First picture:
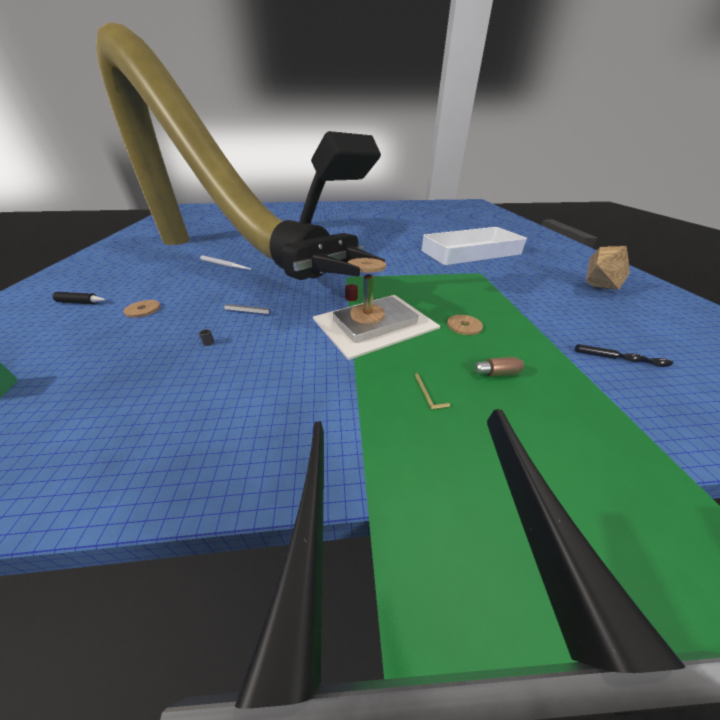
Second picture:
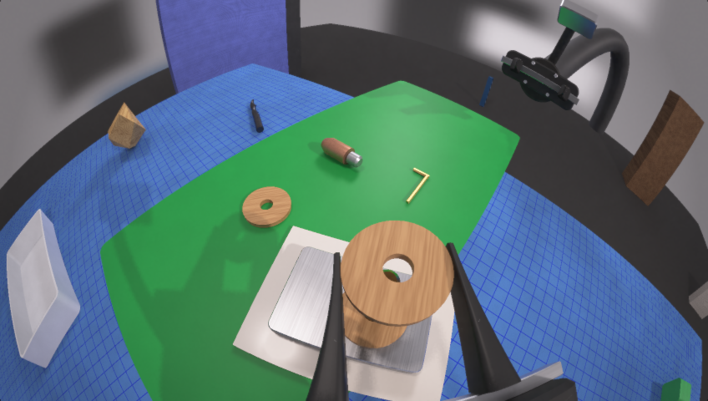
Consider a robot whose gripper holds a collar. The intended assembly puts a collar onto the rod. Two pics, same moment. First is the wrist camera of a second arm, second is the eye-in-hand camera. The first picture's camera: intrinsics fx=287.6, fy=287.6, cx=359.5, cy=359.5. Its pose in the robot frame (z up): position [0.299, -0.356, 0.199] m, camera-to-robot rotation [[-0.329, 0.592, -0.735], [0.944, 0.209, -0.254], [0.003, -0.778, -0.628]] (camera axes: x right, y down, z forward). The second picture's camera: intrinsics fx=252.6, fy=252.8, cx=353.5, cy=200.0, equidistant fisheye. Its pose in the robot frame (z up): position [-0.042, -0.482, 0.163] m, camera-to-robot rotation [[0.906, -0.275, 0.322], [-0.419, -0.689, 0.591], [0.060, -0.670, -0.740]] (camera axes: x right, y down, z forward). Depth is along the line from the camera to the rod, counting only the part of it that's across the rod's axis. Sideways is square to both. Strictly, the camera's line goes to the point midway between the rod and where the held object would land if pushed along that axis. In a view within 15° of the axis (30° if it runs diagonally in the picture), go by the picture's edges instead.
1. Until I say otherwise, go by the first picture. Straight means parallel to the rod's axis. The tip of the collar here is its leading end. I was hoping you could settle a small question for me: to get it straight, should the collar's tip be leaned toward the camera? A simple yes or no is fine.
No

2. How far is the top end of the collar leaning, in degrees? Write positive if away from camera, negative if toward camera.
+5°

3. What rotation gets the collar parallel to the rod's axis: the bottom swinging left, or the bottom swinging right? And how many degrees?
1 deg right

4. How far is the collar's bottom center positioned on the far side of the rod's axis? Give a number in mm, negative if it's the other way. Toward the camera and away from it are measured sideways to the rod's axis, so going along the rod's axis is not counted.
0
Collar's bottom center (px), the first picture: (366, 267)
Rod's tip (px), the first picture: (368, 275)
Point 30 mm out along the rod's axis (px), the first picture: (369, 248)
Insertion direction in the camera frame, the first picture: [0.00, 0.78, 0.63]
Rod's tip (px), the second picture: (388, 279)
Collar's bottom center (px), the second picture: (397, 272)
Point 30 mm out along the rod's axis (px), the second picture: (403, 240)
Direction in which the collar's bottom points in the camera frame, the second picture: [0.02, 0.64, 0.77]
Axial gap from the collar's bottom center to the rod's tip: 10 mm
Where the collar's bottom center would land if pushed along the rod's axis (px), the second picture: (392, 282)
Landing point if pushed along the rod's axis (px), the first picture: (366, 275)
